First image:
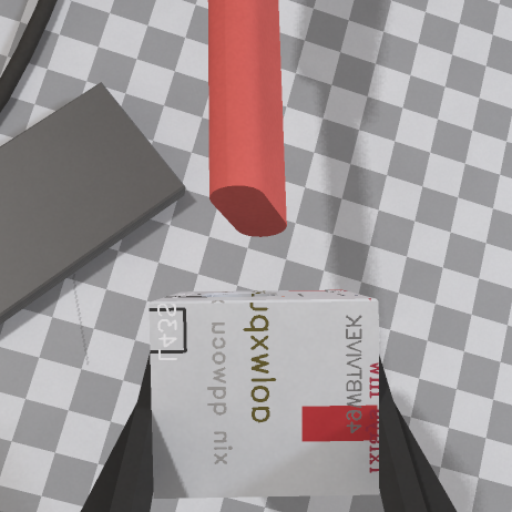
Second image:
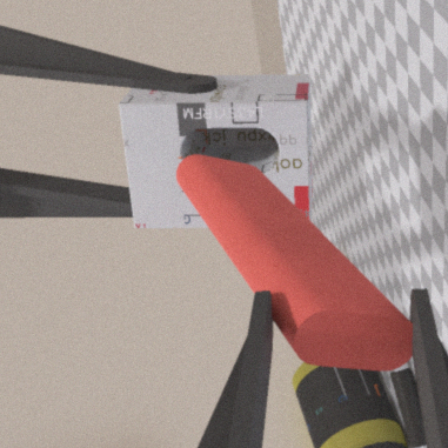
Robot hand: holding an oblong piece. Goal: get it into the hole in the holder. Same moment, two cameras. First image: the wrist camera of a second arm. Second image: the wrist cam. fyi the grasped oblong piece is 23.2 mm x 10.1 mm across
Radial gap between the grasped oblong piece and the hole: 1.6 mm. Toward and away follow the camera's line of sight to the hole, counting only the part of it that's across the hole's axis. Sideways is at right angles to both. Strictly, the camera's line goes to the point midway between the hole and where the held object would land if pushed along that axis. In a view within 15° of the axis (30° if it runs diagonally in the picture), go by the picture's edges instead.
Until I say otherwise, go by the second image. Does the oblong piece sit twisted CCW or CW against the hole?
It sits twisted 19° CW.

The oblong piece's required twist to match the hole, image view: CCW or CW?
CCW

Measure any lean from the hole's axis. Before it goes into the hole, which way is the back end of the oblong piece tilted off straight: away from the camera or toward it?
The back end is tilted 9° toward the camera.

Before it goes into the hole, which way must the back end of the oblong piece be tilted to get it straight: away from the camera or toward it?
The back end must be tilted 9° away from the camera.

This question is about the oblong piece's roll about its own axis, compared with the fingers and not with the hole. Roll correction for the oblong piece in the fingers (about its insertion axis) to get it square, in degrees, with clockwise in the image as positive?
-19°

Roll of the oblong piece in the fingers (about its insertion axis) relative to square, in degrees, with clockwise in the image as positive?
19°

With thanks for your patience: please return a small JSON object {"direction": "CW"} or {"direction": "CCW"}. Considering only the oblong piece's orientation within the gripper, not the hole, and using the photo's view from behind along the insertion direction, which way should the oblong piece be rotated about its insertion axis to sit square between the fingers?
{"direction": "CCW"}

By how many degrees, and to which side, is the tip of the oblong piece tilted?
20° to the left

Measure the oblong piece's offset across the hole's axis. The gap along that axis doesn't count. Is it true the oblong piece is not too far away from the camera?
No

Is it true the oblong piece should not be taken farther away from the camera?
Yes

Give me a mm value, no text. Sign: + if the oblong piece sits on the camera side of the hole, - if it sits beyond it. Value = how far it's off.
-2.3
